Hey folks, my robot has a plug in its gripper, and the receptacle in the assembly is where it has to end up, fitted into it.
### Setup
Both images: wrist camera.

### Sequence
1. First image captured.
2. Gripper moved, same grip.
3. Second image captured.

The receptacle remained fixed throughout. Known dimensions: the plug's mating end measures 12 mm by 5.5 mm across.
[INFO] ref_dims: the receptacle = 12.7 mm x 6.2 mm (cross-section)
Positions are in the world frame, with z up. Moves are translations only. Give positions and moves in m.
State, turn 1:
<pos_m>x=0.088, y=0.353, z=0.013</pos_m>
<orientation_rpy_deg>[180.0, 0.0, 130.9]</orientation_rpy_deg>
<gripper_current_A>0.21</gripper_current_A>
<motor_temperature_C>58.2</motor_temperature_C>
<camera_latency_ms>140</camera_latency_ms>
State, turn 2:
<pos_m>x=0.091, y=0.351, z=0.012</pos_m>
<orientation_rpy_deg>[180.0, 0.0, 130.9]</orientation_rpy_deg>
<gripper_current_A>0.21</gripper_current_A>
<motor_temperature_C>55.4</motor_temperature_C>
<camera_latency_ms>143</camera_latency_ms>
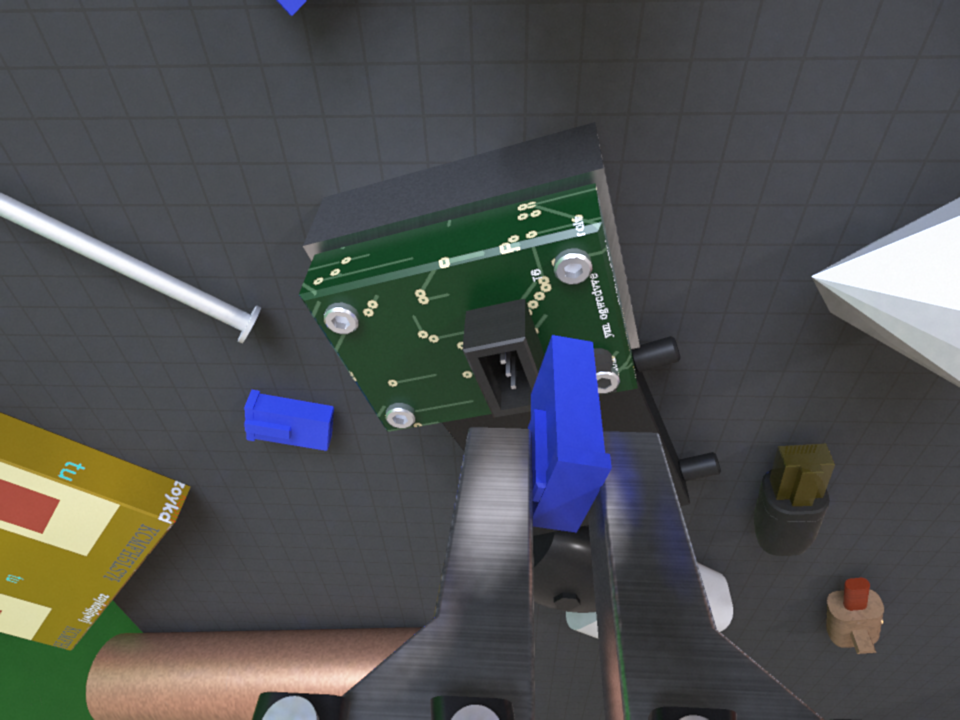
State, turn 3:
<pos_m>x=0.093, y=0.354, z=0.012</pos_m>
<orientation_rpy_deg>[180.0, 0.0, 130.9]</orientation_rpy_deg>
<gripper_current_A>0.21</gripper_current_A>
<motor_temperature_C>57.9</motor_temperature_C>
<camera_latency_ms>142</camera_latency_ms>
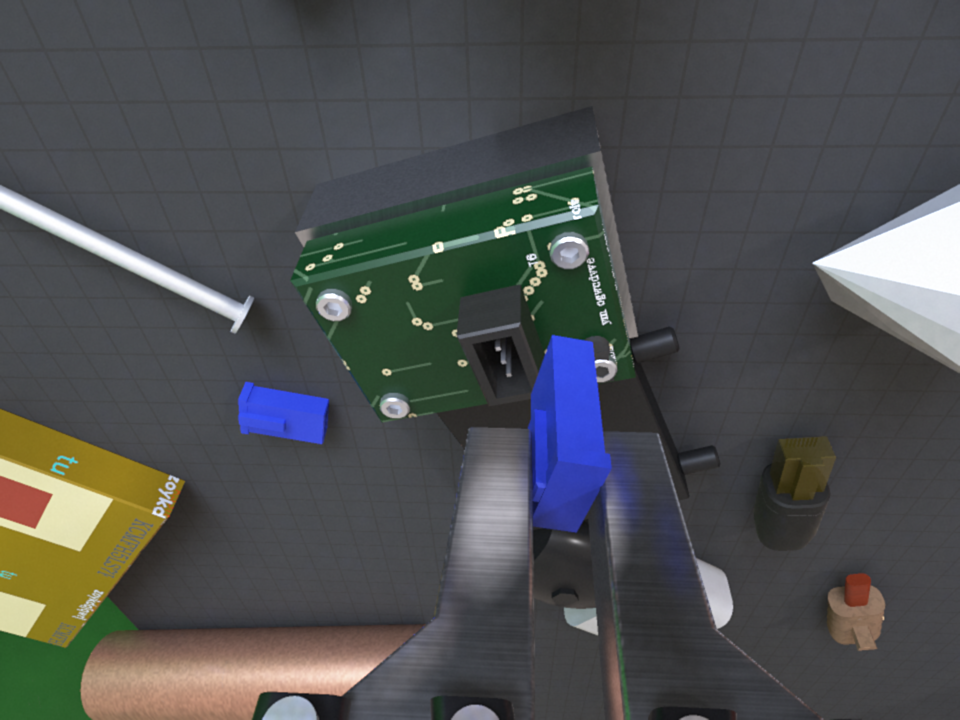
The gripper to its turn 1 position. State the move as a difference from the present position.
x=-0.005, y=-0.001, z=0.001
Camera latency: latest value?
142 ms
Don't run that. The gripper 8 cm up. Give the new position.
x=0.093, y=0.354, z=0.092
